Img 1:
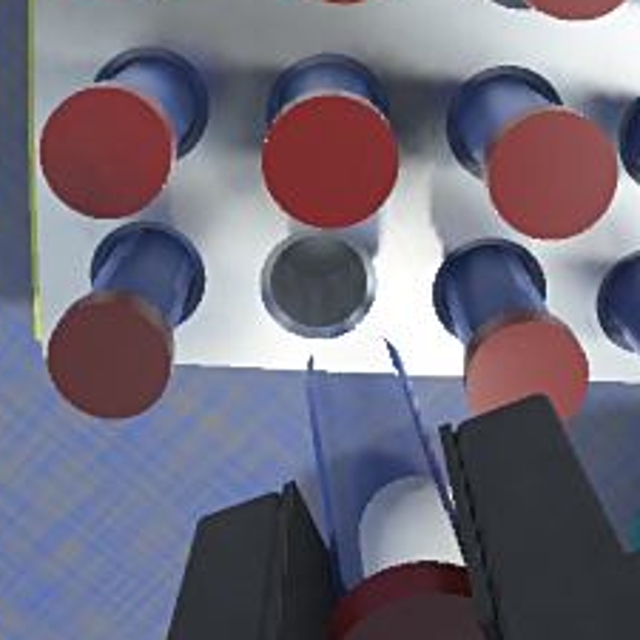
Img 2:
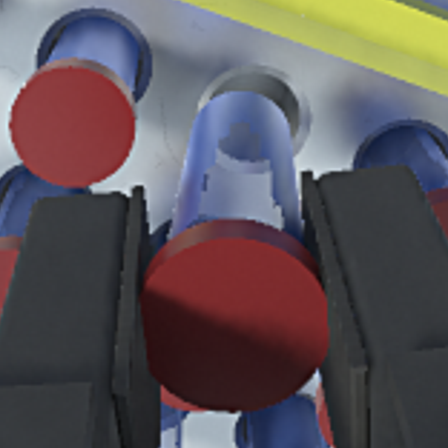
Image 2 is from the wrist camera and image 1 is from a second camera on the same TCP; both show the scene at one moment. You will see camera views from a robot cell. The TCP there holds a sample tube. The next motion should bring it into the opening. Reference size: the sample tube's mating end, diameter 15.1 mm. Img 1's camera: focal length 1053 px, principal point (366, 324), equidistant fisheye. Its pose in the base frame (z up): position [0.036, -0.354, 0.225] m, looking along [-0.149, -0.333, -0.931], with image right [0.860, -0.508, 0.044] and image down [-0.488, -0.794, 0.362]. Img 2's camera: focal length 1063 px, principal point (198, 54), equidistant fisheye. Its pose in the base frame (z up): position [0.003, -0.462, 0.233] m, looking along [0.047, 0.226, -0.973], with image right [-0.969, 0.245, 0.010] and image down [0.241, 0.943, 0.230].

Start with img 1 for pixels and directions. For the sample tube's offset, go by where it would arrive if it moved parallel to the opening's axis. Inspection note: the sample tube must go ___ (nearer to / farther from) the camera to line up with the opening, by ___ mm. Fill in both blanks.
Nearer to, 4.6 mm
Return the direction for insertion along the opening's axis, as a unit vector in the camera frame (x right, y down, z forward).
[-0.04, -0.36, 0.93]
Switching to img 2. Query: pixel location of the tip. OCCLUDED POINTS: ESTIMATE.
(240, 137)
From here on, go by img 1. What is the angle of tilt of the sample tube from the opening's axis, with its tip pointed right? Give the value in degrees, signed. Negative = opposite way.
-4
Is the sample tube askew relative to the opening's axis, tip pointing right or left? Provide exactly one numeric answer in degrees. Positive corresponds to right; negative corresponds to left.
-4
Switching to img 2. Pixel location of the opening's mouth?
(253, 120)
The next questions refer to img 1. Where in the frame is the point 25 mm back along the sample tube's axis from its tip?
(373, 454)
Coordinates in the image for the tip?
(353, 372)
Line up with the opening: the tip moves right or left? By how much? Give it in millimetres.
5.0 mm left
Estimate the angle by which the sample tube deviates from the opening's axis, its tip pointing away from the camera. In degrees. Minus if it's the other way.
-2
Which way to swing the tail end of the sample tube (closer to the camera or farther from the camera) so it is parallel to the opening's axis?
Closer
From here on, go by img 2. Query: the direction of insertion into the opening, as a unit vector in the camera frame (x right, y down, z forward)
[-0.01, -0.23, 0.97]
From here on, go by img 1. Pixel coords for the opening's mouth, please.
(318, 285)
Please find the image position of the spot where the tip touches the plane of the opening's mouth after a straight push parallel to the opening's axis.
(348, 308)
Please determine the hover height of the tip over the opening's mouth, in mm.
27.6
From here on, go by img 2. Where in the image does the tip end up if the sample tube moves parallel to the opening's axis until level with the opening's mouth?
(233, 89)
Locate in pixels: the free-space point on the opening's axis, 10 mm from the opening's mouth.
(257, 137)
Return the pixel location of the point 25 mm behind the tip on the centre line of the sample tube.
(238, 188)
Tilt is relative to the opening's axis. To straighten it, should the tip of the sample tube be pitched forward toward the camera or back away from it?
The tip should be pitched forward toward the camera.
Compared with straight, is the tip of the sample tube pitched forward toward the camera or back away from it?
The tip is pitched back away from the camera.
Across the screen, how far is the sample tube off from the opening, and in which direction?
2.6 mm to the left
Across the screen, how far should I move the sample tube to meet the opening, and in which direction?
2.6 mm to the right
